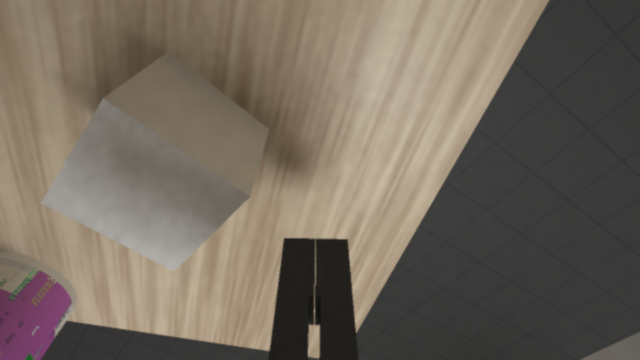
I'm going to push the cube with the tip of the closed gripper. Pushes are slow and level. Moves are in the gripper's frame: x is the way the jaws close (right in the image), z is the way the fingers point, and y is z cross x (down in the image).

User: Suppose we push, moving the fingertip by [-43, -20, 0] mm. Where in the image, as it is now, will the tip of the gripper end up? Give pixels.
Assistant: [195, 211]

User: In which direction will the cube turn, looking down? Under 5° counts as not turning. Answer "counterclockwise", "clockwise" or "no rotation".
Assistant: no rotation
